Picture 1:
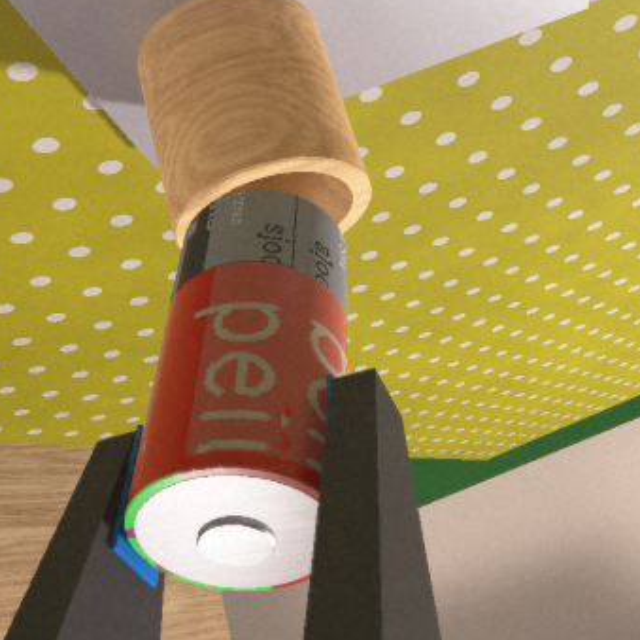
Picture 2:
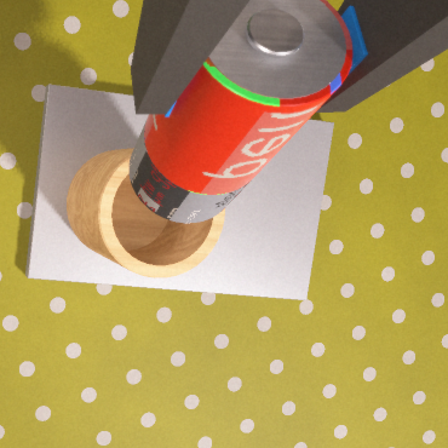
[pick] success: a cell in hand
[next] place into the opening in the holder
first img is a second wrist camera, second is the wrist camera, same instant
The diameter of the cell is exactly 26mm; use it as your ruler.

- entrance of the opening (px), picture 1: [274, 218]
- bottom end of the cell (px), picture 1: [265, 253]
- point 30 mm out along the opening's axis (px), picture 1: [319, 377]
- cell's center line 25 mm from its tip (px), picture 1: [253, 372]
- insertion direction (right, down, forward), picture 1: [-0.26, -0.86, 0.43]
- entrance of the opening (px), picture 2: [163, 212]
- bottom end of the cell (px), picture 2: [181, 174]
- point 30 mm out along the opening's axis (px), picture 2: [219, 223]
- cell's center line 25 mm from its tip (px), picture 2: [217, 119]
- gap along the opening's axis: 11.1 mm
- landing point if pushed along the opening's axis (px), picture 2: [163, 173]
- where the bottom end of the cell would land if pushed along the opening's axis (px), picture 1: [249, 195]
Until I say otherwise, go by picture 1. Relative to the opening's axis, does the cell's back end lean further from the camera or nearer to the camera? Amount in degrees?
25° nearer
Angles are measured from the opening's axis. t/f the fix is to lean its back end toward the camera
false
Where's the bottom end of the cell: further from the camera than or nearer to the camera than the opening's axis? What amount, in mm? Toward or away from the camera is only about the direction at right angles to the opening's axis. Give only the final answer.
9.9 mm nearer
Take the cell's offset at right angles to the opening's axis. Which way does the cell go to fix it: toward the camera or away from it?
Away from the camera, 9.9 mm.
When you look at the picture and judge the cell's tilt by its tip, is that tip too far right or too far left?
The tip is too far right.
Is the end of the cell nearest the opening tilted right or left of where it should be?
right
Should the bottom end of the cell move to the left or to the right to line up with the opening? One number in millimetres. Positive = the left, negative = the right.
-3.1
